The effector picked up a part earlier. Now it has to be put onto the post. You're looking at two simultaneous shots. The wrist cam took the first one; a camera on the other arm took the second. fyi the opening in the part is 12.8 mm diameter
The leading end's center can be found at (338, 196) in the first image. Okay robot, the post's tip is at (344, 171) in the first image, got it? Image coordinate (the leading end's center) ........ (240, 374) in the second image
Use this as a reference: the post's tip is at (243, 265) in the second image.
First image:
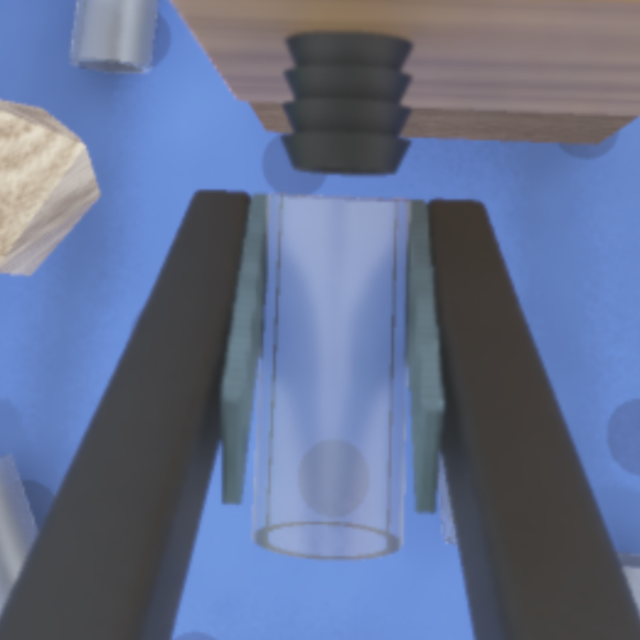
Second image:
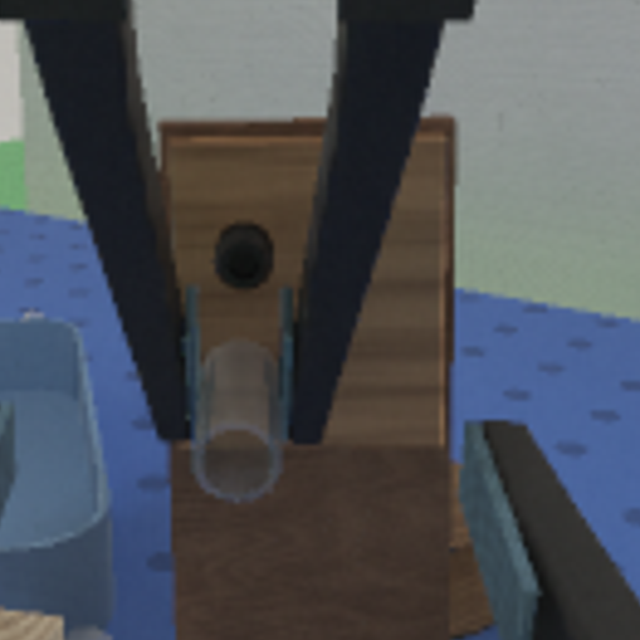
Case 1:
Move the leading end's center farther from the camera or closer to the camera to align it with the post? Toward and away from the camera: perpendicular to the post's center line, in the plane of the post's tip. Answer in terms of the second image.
Closer
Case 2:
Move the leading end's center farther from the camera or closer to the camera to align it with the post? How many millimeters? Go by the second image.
22.9 mm closer
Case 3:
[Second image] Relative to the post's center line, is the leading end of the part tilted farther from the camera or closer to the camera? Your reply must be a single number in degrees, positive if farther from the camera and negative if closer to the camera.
-4
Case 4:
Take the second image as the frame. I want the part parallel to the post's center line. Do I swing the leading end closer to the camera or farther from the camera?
Farther
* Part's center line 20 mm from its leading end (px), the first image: (332, 389)
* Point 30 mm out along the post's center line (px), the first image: (332, 522)
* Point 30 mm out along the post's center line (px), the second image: (240, 313)
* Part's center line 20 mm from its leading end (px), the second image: (238, 421)
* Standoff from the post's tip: 0.7 mm
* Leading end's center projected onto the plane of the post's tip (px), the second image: (240, 372)
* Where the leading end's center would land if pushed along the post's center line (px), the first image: (339, 189)
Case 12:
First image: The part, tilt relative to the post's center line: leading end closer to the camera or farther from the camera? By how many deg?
4° closer
